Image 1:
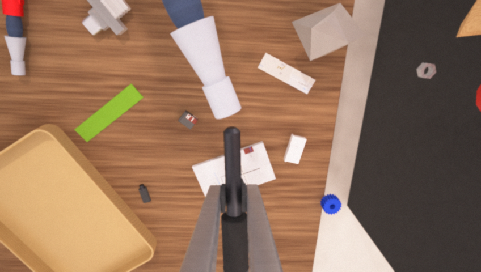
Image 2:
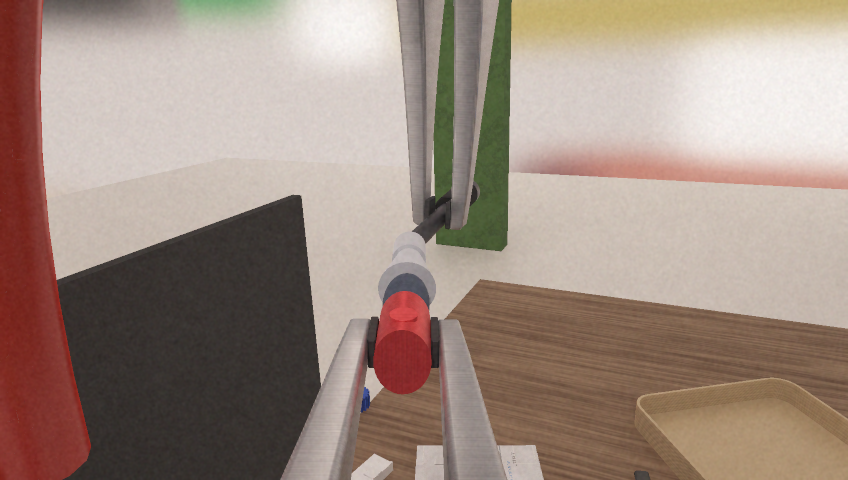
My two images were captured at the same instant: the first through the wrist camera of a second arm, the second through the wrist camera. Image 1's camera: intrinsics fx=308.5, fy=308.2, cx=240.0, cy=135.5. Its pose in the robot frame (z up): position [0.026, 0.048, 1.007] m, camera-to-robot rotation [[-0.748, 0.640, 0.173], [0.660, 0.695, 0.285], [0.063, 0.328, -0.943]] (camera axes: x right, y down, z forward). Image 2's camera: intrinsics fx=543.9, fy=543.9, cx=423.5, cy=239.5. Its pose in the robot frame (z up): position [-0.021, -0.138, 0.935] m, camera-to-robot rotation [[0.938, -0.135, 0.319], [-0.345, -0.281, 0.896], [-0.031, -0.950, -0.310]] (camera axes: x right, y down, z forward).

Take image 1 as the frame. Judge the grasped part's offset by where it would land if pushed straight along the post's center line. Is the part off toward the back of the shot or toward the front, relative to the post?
Toward the front

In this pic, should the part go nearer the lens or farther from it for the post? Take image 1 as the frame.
Farther

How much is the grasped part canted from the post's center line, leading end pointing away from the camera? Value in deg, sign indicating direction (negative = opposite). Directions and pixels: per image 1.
+1

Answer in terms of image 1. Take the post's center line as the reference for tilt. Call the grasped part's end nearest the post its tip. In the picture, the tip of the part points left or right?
right

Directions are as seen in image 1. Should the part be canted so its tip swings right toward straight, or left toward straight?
Left
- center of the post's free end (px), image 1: [231, 127]
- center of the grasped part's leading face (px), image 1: [228, 113]
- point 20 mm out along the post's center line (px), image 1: [230, 88]
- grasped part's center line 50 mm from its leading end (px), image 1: [187, 13]
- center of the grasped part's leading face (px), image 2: [409, 246]
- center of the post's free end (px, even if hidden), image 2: [413, 242]
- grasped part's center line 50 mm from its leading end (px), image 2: [406, 295]
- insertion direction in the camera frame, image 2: [0.34, -0.34, 0.88]
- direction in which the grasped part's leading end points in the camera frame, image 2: [0.00, -0.34, 0.94]
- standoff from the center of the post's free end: 8.0 mm
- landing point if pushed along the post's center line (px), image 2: [416, 240]
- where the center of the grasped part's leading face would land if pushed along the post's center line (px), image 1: [228, 128]
